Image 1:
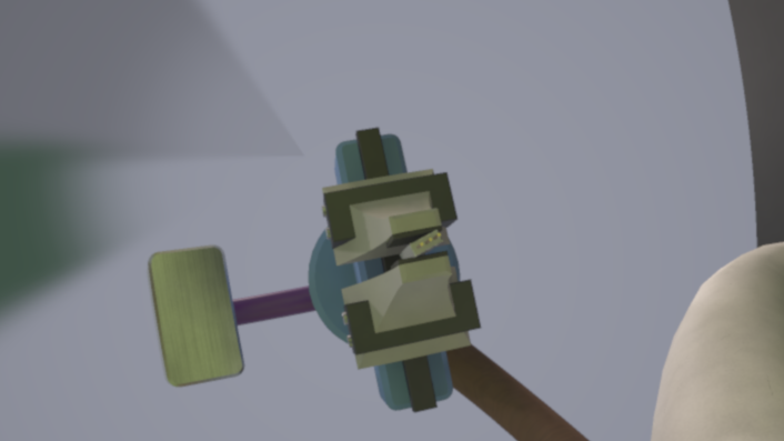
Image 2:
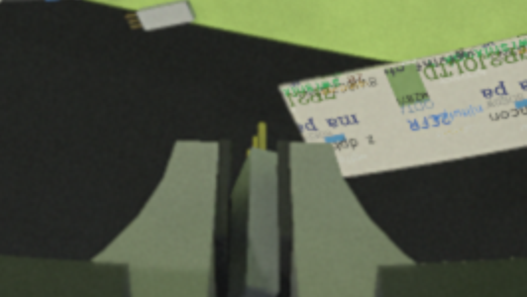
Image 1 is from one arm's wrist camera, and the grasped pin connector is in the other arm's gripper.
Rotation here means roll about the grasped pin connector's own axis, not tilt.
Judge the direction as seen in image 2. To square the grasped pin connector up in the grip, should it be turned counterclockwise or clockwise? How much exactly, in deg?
Counterclockwise, 18 degrees
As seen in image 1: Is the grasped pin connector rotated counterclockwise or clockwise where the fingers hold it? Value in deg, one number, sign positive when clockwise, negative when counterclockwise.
-18
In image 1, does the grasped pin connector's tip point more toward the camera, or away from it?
Toward
